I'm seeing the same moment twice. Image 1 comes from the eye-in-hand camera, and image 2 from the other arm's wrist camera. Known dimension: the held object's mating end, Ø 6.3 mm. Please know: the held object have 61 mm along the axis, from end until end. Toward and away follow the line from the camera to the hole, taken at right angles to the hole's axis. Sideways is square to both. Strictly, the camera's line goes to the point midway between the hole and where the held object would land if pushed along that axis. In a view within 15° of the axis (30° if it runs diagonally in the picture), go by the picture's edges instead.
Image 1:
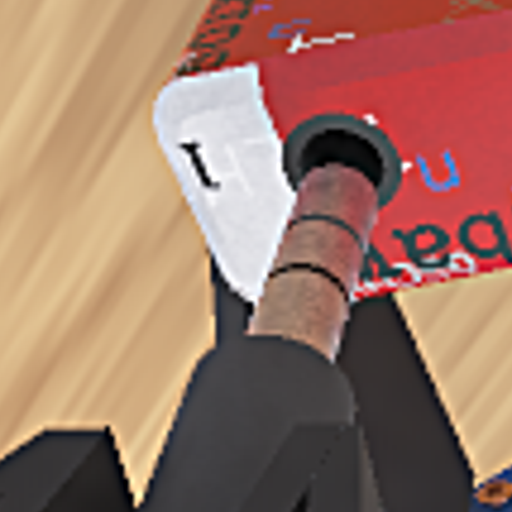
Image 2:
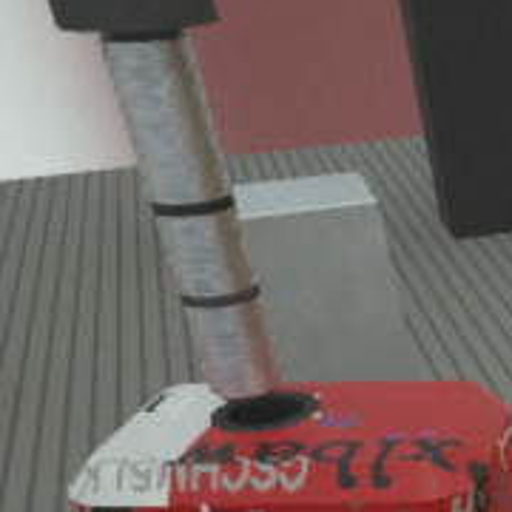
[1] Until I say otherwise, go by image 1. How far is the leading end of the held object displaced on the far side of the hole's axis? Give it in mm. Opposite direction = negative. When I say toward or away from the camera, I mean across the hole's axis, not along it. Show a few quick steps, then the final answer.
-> Image 1: tip at (340, 193), hole at (342, 165)
Image 2: tip at (250, 394), hole at (266, 411)
Let g be the gap along the axis, d the offset away from image 1's camera, and s the offset to the right in image 1
s ≈ 0.6 mm
In image 1 it looks 2.3 mm out along the axis: 0.5 g + 0.87 d = 2.3
In image 2 it looks 1.7 mm out along the axis: 0.93 g - 0.18 d - 0.31 s = 1.7
Solving: g = 2.3 mm, d = 1.3 mm
Answer: 1.3
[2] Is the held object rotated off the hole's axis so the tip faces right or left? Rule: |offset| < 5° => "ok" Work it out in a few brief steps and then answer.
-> Tip at (340, 193)
30 mm back along its center line: (272, 400)
If it were straight, that would be at (272, 400)
The difference has a component of 0.0 px right
At about 15.08 px/mm, that's 0.0 / 15.08 = 0.0 mm
Its rear end leans asin(0.0 / 30) = 0° that way
Answer: ok
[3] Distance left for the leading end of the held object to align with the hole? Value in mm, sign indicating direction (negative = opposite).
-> 0.6
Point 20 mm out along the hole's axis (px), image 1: (300, 291)
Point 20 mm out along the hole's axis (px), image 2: (200, 187)
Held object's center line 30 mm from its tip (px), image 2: (139, 23)
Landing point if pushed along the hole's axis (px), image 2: (257, 417)
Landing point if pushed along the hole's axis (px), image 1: (344, 180)
